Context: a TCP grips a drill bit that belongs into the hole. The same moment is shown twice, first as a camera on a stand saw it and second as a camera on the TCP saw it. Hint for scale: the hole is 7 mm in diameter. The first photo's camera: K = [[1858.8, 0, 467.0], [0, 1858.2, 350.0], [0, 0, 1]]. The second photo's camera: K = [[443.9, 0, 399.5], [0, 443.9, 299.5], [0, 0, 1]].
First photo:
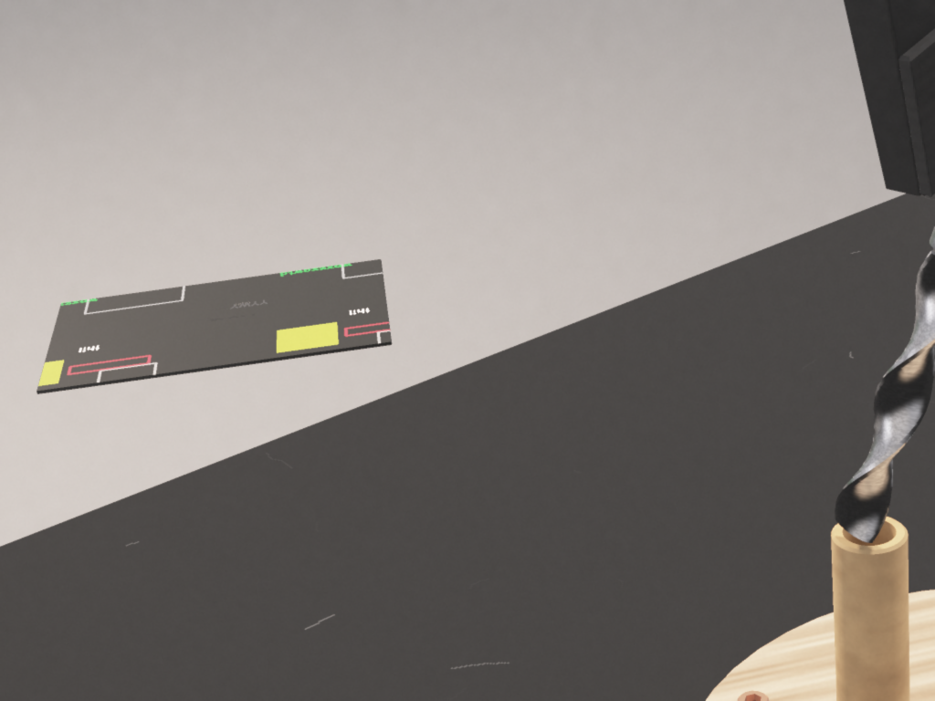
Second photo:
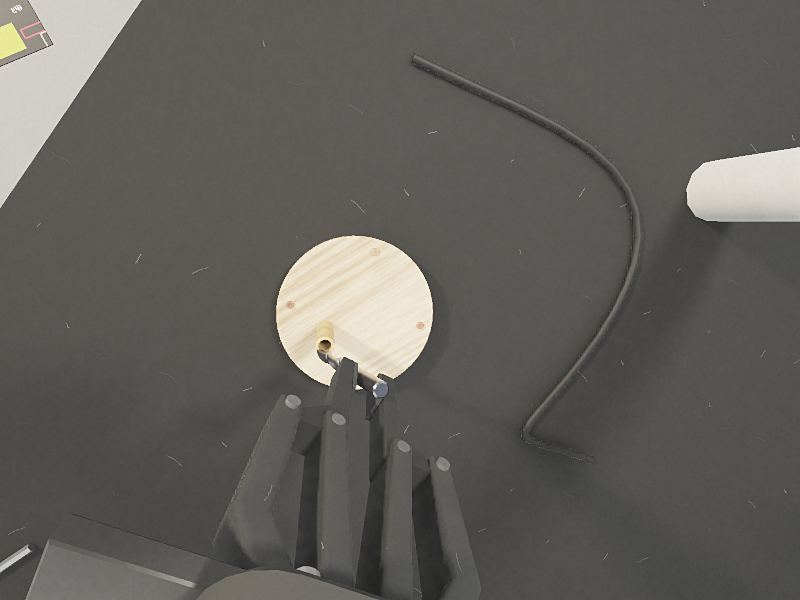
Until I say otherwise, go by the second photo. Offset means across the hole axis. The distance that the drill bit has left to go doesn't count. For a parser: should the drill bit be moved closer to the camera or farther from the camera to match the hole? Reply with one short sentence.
It should be moved closer to the camera.
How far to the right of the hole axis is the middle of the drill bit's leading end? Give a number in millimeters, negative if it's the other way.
-1
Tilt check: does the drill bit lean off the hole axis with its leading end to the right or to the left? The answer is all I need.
left
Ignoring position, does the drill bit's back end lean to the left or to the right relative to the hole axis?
right
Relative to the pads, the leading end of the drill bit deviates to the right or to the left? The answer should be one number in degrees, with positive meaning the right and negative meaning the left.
-14.2
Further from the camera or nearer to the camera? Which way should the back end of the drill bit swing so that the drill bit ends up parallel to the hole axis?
further
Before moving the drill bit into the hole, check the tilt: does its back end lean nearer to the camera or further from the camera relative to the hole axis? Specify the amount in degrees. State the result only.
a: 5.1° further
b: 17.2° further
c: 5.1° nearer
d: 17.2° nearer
c
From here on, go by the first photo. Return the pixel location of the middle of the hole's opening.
(869, 531)
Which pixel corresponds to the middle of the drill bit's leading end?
(853, 528)
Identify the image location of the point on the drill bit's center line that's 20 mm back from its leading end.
(902, 397)
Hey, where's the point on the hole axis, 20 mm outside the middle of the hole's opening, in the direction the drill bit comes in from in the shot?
(866, 397)
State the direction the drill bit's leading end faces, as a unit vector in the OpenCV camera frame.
[-0.21, 0.87, 0.45]
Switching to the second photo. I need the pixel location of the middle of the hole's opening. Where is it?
(324, 346)
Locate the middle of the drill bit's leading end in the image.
(322, 353)
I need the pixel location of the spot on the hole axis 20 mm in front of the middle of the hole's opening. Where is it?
(324, 357)
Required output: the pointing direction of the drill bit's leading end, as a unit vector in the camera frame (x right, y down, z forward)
[-0.46, -0.08, 0.89]
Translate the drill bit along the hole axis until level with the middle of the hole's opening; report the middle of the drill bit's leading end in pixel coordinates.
(322, 351)
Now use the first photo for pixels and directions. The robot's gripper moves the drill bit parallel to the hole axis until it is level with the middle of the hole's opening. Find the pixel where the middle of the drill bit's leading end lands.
(854, 542)
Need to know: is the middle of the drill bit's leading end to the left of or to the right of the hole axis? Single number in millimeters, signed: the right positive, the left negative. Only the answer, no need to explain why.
-2
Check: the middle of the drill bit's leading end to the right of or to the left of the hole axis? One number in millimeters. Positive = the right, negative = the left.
-2
